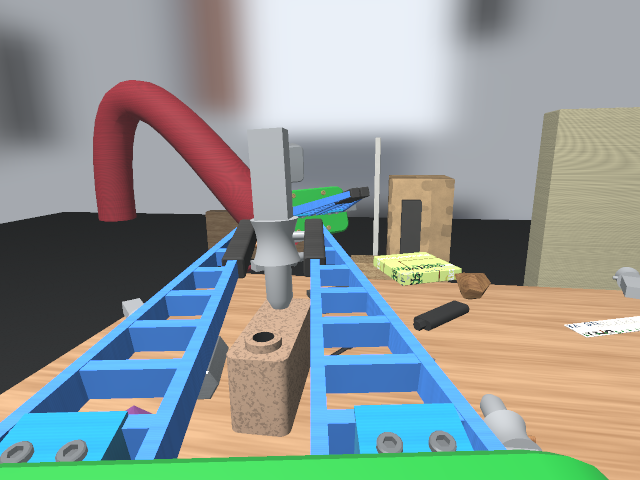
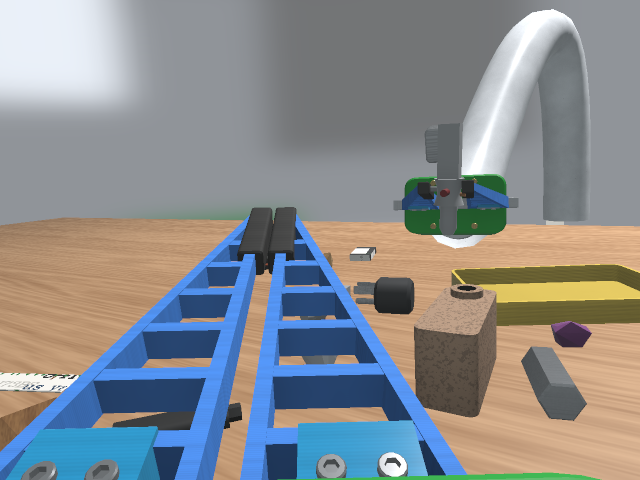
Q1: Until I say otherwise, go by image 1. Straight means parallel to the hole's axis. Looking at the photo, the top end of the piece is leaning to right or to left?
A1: left
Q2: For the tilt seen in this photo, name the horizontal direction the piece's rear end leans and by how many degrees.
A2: Left, 2°
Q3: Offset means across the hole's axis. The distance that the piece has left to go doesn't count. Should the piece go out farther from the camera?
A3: Yes
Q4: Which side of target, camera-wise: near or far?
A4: Near.
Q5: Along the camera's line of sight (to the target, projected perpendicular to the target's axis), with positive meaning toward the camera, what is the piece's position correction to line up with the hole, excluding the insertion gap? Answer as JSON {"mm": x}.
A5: {"mm": -28}
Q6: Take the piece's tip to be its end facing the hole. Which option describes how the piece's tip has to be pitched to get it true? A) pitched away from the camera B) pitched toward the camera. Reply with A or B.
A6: A
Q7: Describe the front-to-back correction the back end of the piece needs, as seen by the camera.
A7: Leaning toward the camera
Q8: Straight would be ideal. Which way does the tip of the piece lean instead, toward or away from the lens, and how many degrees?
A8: Toward the lens, 3°
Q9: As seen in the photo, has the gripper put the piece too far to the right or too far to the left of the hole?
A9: It has put it too far to the right.
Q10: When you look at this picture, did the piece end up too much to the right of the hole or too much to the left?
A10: right
